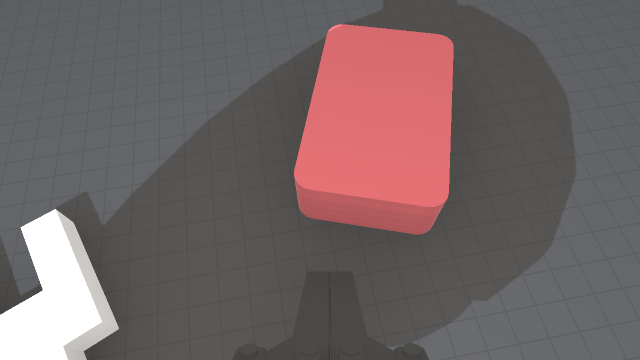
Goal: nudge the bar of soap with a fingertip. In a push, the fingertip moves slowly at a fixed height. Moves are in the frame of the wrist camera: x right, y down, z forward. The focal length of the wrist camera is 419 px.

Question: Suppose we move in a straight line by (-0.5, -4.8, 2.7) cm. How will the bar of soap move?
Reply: It slides, and turns clockwise by about 15° (seen from above).

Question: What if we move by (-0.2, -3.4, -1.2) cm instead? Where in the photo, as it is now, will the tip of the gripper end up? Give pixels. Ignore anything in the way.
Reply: (325, 203)

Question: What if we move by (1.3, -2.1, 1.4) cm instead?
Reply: (362, 232)
